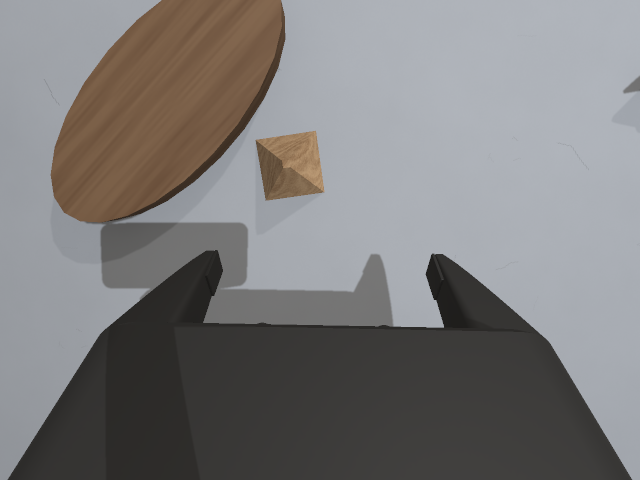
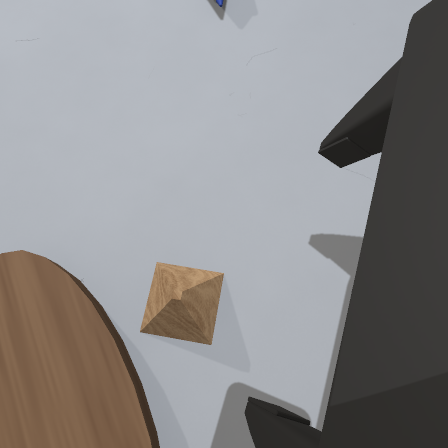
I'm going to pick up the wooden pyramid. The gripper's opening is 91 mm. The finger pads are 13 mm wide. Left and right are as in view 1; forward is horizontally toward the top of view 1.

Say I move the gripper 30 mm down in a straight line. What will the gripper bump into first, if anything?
Nothing
